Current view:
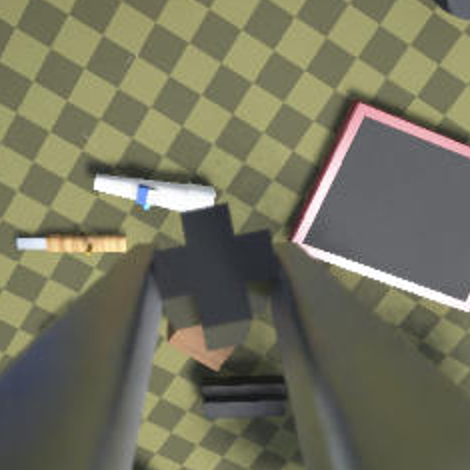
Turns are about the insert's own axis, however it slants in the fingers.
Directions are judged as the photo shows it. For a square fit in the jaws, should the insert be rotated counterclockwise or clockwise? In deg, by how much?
11° clockwise
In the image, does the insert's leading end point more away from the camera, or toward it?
Away
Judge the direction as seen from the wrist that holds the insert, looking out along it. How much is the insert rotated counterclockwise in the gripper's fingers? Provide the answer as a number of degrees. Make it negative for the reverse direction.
11
